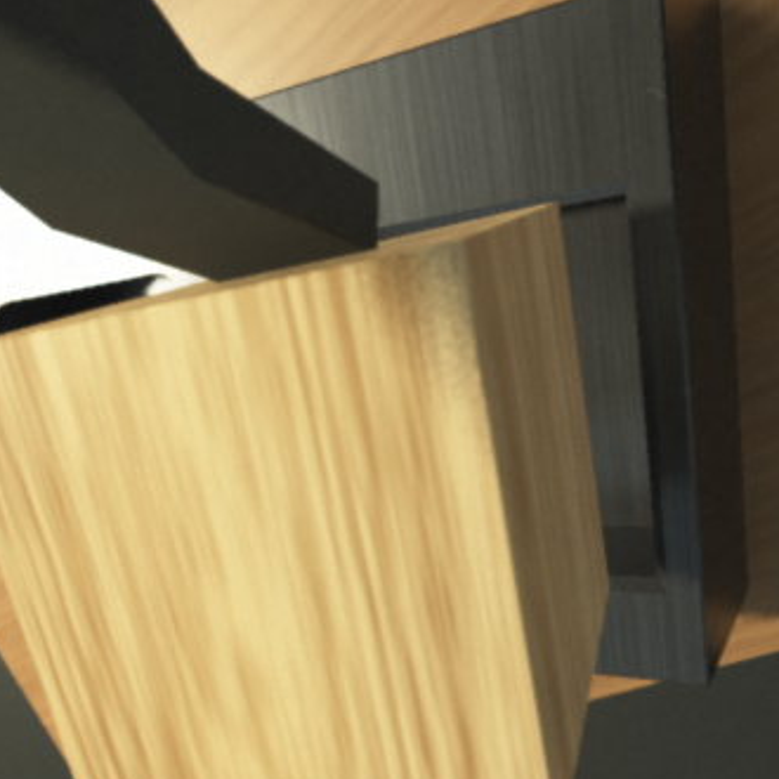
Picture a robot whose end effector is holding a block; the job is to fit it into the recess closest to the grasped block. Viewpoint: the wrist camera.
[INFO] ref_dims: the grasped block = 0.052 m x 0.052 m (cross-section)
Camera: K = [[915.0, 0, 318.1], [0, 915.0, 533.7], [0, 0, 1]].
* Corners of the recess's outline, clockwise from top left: [280, 258], [622, 195], [654, 582], [342, 567]
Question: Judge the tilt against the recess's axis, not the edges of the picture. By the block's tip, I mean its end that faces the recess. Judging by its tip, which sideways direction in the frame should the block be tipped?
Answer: Right
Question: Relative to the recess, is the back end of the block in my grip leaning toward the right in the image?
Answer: Yes
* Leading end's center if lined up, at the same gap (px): [383, 462]
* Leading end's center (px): [398, 432]
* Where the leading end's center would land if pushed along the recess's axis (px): [472, 386]
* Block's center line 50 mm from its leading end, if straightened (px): [169, 573]
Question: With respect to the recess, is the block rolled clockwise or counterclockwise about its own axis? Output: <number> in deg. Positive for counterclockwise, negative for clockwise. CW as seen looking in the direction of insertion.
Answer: +2
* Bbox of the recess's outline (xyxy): [280, 195, 654, 582]
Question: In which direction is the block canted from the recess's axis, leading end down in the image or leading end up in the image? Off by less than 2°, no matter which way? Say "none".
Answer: Down
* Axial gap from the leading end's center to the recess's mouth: 26.9 mm
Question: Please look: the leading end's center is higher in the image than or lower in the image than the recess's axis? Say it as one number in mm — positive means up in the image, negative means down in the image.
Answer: +5.0
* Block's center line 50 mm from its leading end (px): [251, 572]
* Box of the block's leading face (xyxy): [194, 201, 609, 606]
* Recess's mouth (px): [458, 412]
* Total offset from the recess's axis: 5.5 mm
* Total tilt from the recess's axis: 11°
